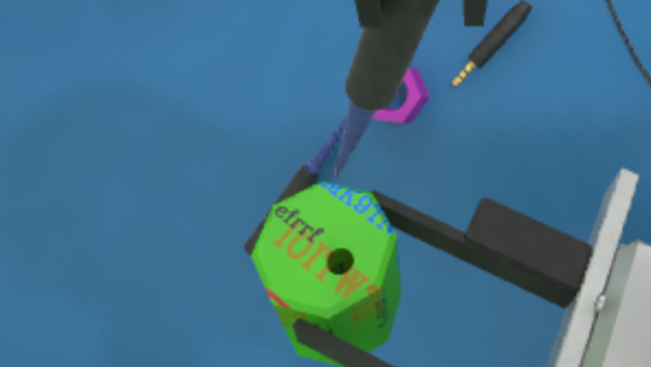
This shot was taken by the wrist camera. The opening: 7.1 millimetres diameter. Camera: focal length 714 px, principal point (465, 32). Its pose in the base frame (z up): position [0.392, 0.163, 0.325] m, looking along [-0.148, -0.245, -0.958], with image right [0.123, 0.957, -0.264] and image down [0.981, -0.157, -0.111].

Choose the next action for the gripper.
Swing the gripped nozzle's back end 13° left and 9° to the far side, pivoting on its tip. Shift the gripped nozzle 3.6 mm left and 11.6 mm to the near side. Then guide it straight in.
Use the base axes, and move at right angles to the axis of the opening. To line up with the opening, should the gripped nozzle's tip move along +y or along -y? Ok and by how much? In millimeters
0.7 mm +y
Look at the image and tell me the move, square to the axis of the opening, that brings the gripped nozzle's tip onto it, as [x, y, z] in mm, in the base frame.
[10.3, 0.7, 6.3]
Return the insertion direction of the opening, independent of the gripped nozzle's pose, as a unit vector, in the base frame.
[0.51, -0.32, -0.80]
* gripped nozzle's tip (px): (335, 176)
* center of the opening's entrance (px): (340, 261)
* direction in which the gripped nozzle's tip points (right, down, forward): [-0.30, 0.56, 0.77]
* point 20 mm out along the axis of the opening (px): (331, 227)
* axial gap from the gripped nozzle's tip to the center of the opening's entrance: 22.7 mm
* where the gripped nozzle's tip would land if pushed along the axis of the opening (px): (344, 217)
